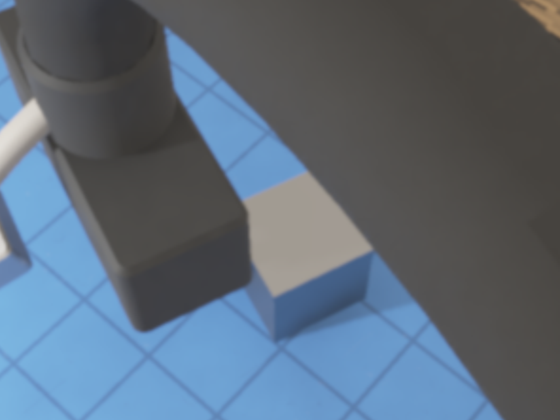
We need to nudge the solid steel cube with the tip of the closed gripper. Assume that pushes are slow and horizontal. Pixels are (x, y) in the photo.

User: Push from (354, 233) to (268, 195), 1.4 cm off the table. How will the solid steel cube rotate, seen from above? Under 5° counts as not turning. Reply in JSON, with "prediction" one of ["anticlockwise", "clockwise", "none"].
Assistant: {"prediction": "anticlockwise"}
